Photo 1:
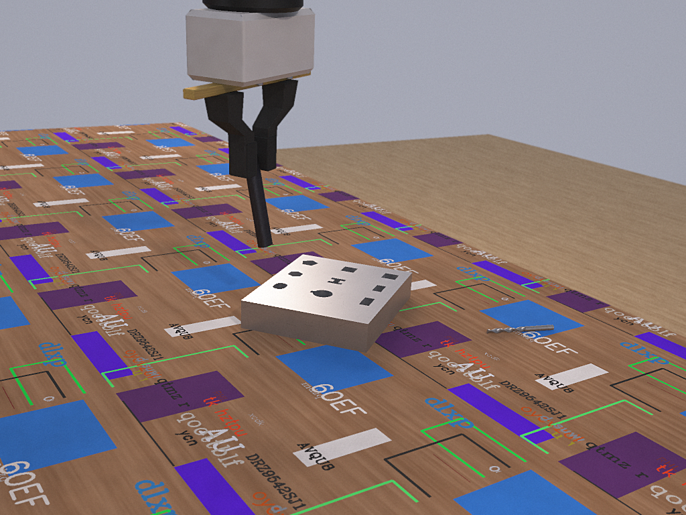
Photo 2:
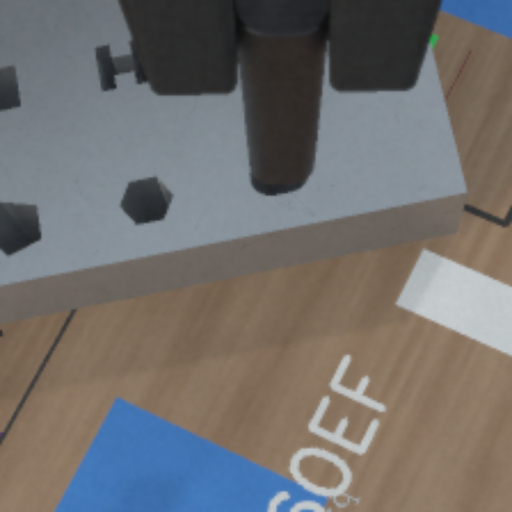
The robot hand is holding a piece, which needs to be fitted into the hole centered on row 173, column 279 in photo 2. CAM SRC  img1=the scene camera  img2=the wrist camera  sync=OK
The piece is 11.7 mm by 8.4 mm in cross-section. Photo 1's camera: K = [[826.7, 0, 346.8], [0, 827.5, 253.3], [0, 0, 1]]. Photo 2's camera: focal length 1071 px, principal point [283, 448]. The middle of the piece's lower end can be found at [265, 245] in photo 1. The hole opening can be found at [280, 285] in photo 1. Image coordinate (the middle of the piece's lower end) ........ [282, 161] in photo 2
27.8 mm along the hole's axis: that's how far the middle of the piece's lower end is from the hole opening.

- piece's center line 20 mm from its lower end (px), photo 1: [260, 217]
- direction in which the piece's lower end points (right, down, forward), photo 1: [0.13, 0.95, 0.27]
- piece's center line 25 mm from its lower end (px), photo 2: [282, 112]
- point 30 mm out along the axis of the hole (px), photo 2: [268, 95]
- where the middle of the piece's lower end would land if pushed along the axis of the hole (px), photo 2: [290, 227]
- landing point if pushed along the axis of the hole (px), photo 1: [264, 283]
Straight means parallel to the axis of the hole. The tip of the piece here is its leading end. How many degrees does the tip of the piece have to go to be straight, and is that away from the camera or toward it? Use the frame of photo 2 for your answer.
11°, toward the camera
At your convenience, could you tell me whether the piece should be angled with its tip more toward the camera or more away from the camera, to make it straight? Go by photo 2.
Toward
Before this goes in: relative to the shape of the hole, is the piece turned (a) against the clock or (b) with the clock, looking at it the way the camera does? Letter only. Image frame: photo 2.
b
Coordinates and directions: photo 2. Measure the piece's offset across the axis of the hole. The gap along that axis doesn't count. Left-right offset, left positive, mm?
-0.8 mm
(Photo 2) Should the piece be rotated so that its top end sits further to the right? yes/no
no
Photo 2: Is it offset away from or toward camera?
Toward
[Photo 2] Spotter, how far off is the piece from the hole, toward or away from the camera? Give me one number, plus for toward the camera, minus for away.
+12.0 mm
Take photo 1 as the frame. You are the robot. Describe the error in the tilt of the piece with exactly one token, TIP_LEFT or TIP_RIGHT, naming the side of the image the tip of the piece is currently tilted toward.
TIP_RIGHT
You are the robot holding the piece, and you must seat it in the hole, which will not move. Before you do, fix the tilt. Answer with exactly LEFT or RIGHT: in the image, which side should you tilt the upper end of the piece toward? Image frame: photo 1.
RIGHT
